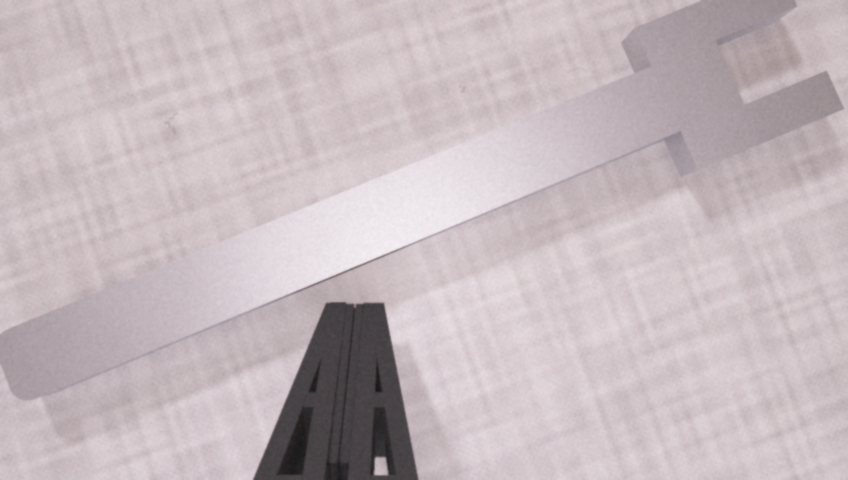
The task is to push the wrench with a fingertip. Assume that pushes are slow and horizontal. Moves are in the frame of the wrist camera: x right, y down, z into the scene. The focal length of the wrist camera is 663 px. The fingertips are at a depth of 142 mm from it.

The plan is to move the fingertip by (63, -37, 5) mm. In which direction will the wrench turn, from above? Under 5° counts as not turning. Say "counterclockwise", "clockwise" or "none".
none

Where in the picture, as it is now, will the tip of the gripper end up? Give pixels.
(643, 155)

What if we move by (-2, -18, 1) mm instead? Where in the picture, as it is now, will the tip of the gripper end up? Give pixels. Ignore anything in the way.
(345, 239)

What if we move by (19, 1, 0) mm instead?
(445, 331)
